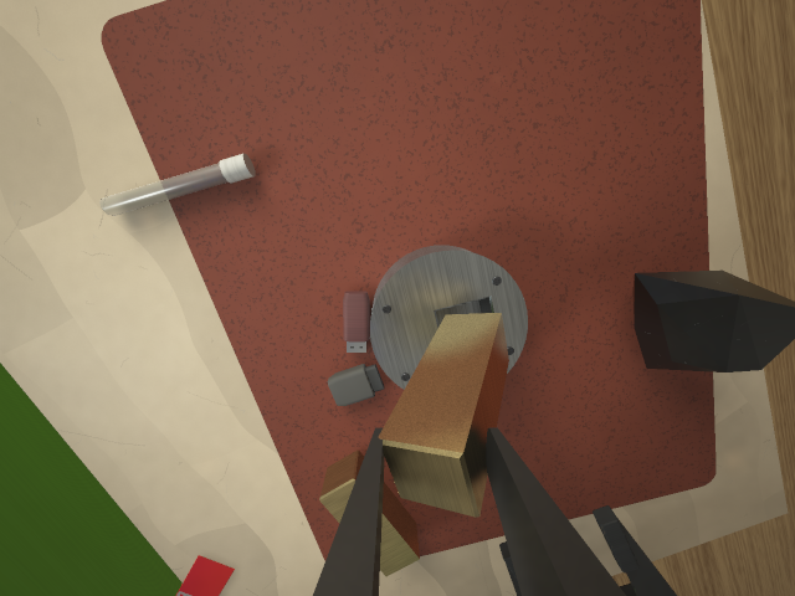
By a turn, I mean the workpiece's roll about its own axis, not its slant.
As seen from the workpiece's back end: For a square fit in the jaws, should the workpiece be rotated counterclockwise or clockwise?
Clockwise
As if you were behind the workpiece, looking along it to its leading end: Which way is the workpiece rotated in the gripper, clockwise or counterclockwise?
Counterclockwise
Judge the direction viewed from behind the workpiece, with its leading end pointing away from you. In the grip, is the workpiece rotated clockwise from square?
No
